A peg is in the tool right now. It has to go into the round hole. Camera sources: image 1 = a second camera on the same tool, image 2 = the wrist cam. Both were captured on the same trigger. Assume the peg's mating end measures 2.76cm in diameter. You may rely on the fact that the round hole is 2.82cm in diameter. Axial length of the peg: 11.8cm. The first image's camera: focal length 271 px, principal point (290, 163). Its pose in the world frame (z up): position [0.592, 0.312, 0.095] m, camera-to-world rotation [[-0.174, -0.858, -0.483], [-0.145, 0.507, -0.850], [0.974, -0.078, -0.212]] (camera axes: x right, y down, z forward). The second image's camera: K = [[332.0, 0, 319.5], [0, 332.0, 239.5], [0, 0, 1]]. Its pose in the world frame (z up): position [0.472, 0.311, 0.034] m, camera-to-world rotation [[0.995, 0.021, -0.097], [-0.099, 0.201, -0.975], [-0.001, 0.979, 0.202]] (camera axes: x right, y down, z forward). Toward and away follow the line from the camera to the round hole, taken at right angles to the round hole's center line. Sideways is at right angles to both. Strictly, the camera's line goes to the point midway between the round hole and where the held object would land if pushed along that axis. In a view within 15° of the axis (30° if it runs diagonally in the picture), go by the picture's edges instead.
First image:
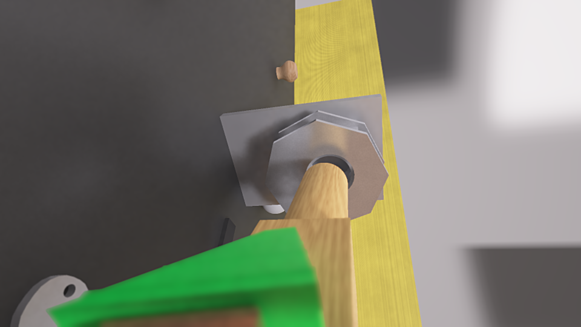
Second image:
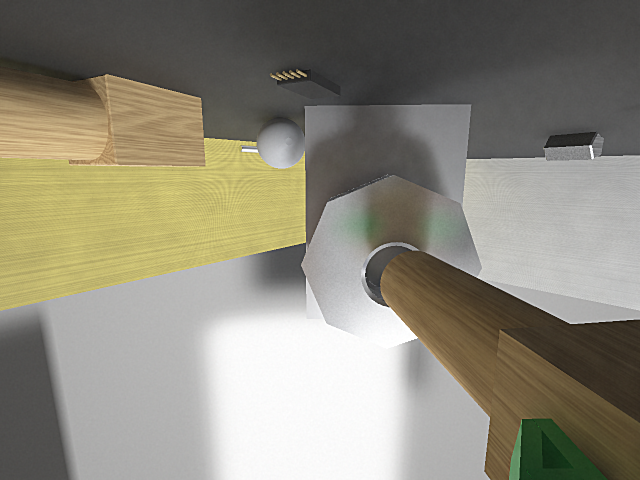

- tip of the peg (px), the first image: (324, 184)
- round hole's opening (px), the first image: (329, 175)
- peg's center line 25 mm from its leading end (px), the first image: (320, 201)
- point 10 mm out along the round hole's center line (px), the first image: (329, 183)
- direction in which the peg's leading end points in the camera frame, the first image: [0.20, -0.29, 0.94]
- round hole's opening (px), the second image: (395, 275)
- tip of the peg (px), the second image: (411, 282)
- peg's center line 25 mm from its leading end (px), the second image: (441, 305)
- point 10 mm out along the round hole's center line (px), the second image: (399, 282)
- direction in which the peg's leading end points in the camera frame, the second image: [-0.14, -0.19, 0.97]
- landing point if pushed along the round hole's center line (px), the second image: (404, 270)
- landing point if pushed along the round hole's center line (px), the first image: (325, 171)
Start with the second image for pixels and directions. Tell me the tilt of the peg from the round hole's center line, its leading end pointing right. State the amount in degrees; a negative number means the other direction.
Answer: -10
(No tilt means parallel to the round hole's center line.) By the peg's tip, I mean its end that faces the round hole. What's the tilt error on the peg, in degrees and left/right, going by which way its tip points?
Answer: 10° left
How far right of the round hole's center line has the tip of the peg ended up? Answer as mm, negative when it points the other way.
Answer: 5
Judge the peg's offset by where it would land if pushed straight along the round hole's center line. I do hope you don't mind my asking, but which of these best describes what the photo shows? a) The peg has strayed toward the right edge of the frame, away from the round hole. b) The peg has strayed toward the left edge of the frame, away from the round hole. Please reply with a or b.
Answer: a
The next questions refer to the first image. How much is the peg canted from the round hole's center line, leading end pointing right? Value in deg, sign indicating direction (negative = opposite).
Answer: 3
